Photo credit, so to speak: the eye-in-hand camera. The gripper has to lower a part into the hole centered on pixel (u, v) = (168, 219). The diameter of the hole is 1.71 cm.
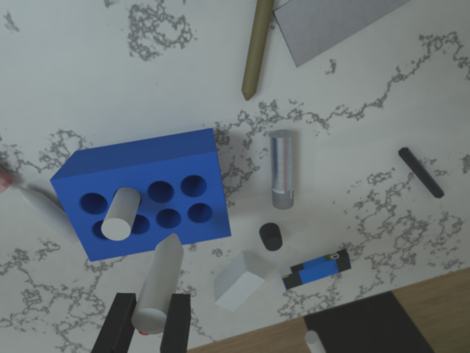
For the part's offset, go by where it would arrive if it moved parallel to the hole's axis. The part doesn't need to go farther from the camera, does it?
Yes, it does.
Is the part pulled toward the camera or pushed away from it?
pulled
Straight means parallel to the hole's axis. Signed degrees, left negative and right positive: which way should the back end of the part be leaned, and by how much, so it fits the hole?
+6°
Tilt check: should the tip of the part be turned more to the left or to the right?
left
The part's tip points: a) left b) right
b
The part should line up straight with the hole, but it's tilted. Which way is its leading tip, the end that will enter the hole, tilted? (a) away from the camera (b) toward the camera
a
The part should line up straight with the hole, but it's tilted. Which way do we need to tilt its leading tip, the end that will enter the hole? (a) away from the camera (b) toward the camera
b
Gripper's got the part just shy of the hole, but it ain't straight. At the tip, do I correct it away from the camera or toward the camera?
Toward
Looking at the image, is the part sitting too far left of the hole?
No
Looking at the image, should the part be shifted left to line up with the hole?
Yes
